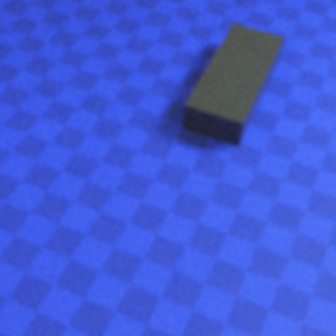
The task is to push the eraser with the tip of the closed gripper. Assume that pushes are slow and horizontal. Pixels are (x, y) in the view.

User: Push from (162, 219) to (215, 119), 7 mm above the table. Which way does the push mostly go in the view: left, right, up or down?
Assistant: up

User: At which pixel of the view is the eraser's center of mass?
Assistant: (235, 80)

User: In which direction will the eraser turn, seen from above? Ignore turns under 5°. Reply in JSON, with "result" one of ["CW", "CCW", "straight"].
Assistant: {"result": "straight"}
